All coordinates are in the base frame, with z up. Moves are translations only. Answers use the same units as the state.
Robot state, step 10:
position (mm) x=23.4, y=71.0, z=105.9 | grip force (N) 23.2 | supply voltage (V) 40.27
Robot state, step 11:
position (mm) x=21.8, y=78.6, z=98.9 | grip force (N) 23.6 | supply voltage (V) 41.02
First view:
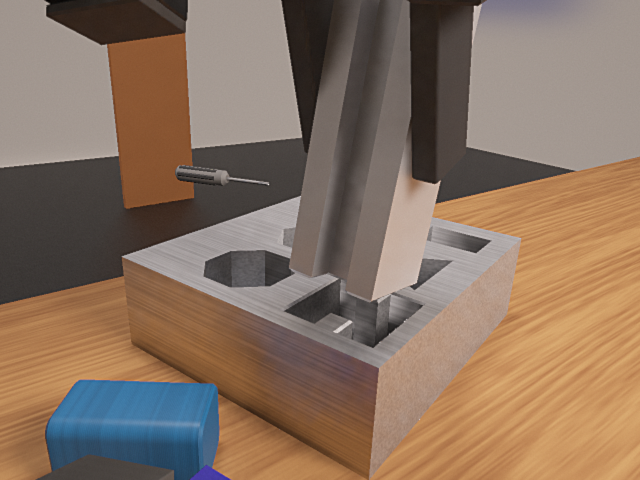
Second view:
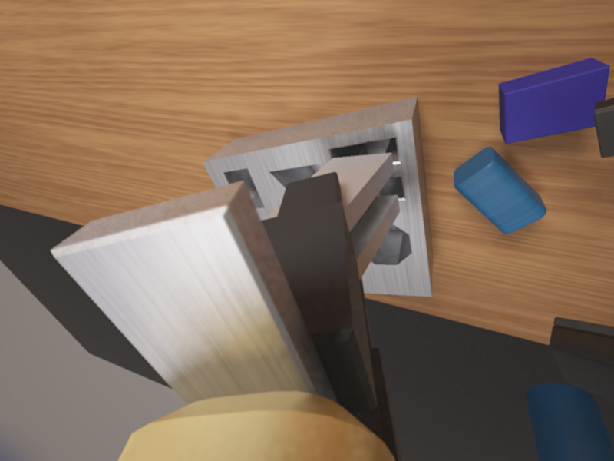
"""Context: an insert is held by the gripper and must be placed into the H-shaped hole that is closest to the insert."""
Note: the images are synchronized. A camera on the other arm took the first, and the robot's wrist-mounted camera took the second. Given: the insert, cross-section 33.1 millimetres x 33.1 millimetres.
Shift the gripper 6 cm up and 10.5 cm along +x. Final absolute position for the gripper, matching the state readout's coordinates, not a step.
x=126.8, y=78.6, z=158.9
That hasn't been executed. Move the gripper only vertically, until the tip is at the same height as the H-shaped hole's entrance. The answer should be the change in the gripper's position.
x=0.0, y=0.0, z=-12.0
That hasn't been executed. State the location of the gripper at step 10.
x=23.4, y=71.0, z=105.9
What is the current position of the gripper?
x=21.8, y=78.6, z=98.9
